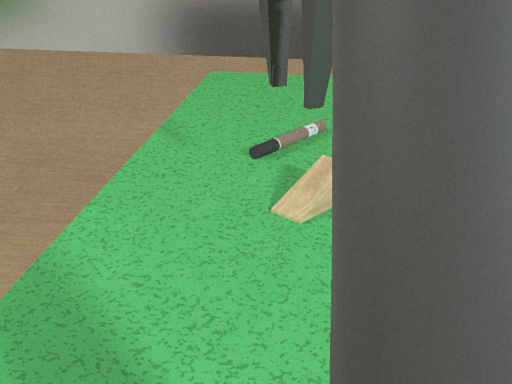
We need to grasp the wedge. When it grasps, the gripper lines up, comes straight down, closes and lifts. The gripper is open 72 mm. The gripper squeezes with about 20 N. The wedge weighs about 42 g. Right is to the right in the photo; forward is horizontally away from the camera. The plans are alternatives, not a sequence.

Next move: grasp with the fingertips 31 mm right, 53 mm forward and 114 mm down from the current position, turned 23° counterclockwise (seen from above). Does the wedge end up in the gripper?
Yes

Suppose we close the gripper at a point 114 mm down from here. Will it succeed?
No

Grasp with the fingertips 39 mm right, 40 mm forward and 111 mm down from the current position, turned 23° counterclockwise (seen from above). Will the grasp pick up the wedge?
Yes

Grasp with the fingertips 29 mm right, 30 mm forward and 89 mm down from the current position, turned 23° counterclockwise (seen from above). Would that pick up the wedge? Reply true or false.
false

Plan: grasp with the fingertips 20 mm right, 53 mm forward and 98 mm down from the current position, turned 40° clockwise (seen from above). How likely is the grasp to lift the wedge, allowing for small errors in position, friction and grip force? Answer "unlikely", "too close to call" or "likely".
unlikely

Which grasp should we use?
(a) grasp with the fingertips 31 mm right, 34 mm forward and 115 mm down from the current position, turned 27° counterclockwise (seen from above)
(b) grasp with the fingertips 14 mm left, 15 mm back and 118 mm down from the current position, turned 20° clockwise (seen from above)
(a)

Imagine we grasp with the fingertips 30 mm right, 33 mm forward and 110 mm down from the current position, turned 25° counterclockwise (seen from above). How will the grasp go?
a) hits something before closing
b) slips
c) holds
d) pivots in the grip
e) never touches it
c

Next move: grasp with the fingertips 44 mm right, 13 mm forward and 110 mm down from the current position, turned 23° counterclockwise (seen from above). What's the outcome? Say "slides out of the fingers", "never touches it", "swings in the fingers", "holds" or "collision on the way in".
collision on the way in

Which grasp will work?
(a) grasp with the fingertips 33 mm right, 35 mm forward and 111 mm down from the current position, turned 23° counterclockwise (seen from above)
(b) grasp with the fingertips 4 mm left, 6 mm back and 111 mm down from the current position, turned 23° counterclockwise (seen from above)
(a)

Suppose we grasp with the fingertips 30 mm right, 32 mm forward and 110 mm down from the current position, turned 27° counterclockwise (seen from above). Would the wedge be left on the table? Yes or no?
No
